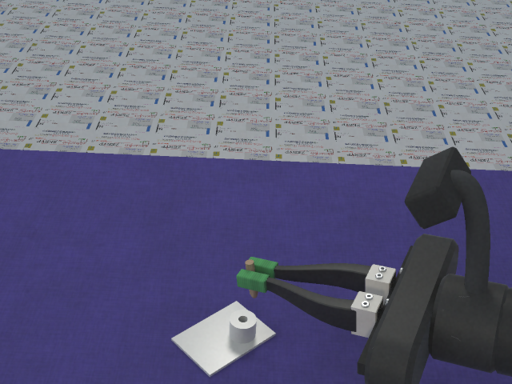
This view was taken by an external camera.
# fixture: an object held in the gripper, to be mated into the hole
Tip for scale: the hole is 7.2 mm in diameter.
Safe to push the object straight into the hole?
Not yet. Tilt the object's top 9 deg right and 5 deg towards the camera, pivoting on its lower end. Shift the object 7.9 mm left and 4.2 mm away from the camera. Then slide it straight in.
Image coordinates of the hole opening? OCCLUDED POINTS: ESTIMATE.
(243, 319)
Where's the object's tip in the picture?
(254, 296)
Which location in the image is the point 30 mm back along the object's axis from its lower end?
(249, 263)
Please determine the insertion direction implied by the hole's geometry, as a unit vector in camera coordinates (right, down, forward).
[-0.04, 0.83, 0.56]
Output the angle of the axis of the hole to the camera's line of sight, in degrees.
46 deg
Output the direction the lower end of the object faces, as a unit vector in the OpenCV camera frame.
[0.12, 0.87, 0.49]
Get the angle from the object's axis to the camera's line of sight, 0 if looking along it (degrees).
53 deg
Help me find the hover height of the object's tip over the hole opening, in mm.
27.5 mm
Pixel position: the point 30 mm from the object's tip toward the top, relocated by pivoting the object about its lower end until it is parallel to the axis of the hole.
(256, 265)
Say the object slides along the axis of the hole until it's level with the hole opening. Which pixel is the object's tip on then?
(253, 323)
